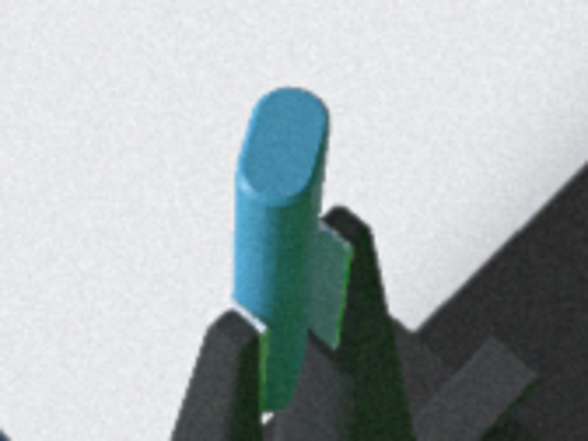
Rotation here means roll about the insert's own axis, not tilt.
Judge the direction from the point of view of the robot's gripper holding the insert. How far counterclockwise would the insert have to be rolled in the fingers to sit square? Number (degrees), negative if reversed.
28
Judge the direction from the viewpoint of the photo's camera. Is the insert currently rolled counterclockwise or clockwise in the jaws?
counterclockwise
